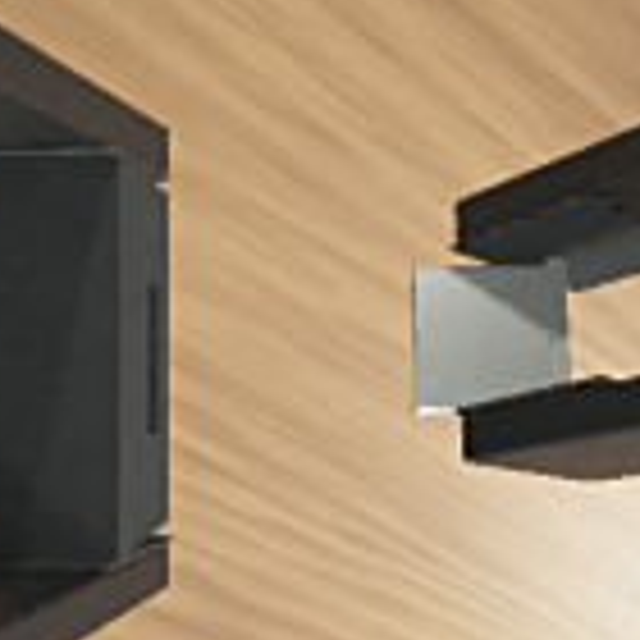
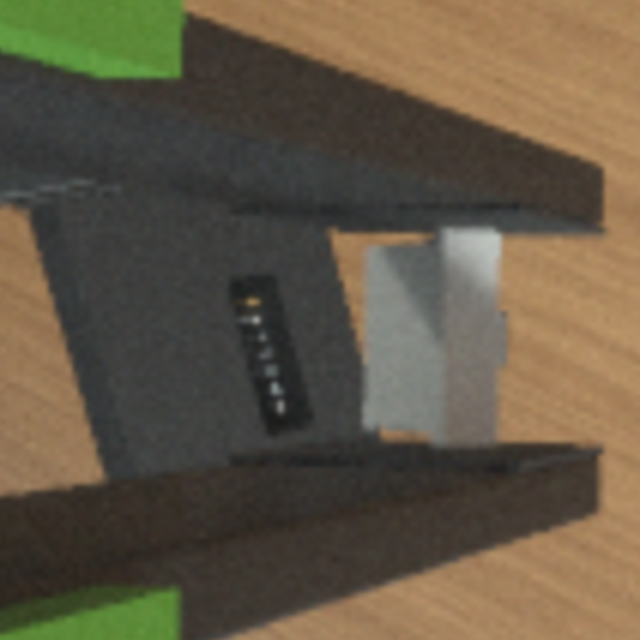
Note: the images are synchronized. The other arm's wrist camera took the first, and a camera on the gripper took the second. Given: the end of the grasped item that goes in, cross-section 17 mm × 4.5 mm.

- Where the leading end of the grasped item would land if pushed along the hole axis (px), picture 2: (284, 332)

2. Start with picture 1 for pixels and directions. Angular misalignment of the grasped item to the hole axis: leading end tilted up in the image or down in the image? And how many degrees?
0°

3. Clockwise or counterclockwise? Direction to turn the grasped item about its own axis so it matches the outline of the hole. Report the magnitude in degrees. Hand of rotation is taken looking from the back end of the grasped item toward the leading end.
15° counterclockwise
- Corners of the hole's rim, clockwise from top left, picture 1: (149, 278), (158, 282), (158, 433), (149, 436)
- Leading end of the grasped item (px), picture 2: (386, 336)
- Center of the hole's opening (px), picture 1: (153, 357)
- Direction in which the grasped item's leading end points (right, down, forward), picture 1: [-1.00, 0.00, -0.02]
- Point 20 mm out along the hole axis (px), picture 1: (327, 357)

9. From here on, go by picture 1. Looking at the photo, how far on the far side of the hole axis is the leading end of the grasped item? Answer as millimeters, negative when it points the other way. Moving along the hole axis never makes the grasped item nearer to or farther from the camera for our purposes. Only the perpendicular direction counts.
+2.1

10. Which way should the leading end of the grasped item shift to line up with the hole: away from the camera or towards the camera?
Towards
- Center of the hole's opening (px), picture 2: (270, 354)
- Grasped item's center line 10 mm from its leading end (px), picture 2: (432, 337)
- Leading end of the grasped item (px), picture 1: (413, 340)
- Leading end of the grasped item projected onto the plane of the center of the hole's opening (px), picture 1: (157, 340)
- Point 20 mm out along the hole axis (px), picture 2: (334, 360)

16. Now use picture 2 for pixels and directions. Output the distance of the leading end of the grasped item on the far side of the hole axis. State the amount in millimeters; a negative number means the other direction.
+1.3
